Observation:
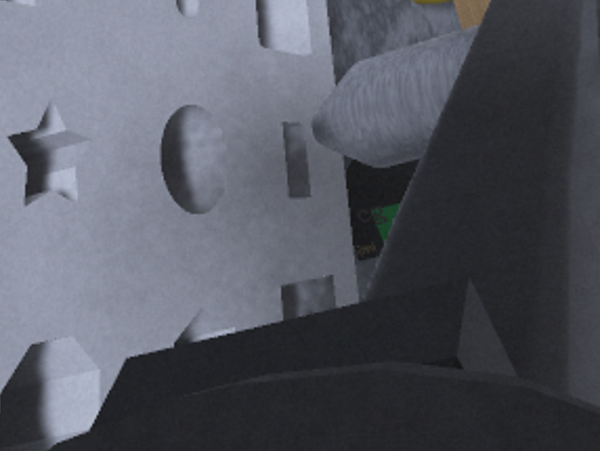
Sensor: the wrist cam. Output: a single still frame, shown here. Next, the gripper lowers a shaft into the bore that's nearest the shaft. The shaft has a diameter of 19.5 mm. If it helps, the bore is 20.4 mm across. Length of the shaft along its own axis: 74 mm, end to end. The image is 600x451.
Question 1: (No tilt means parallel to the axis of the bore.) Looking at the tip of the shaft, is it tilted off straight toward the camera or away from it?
Away
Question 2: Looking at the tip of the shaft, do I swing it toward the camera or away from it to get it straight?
Toward
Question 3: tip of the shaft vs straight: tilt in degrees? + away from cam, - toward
+11°
